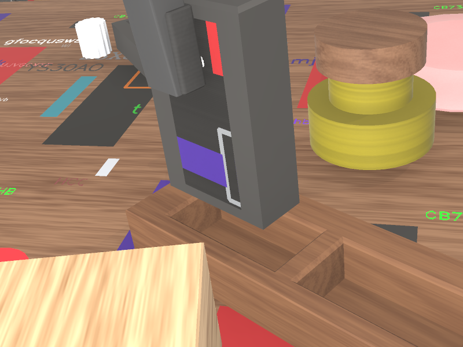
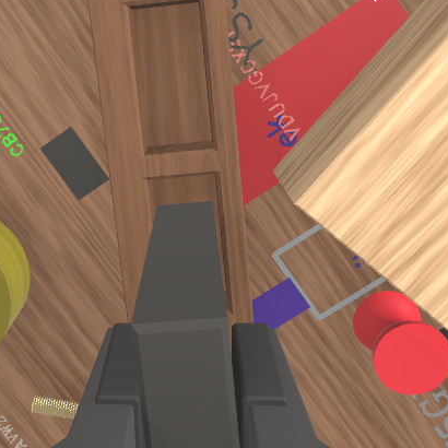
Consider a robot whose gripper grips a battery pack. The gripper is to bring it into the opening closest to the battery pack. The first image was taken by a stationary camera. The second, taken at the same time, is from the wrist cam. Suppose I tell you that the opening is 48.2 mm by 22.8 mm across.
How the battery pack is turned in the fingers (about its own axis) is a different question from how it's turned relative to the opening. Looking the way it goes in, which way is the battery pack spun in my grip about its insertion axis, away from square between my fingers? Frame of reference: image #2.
Counterclockwise

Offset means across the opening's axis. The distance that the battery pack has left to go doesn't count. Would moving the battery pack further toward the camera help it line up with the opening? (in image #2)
Yes

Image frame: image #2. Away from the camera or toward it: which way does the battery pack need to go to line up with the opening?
toward

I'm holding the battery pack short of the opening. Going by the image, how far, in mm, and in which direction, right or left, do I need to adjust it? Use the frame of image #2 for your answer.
0.9 mm, left
